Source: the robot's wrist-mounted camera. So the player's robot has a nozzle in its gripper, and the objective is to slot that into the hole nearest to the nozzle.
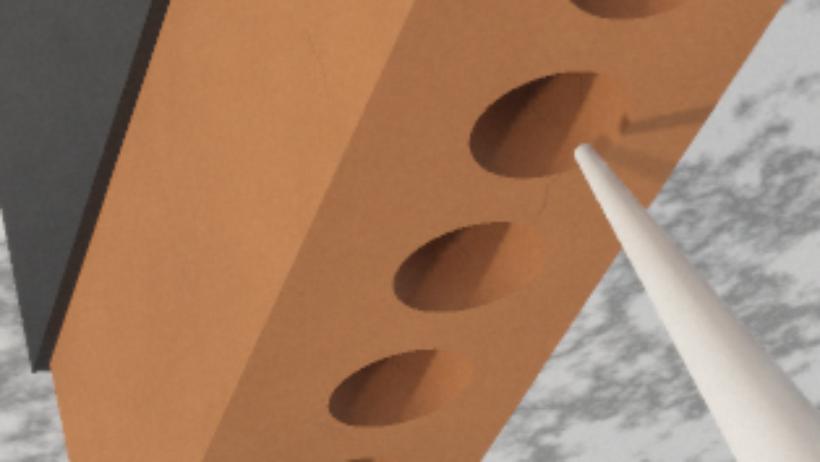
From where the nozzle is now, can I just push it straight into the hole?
No. Swing the nozzle's back end 10 deg left and 3 deg farther from the camera, pivoting on its leading end. Move the nozzle 0.0036 m closer to the camera. Then push it straight in.
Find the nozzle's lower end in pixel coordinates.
(582, 150)
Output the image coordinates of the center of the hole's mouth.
(553, 126)
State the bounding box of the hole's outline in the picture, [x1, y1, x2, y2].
[469, 71, 634, 178]
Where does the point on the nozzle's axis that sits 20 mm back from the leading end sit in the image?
(672, 281)
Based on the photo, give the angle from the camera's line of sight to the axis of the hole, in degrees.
55
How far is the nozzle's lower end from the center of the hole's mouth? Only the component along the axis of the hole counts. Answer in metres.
0.0018 m
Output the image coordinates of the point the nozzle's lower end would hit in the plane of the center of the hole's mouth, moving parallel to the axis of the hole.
(577, 137)
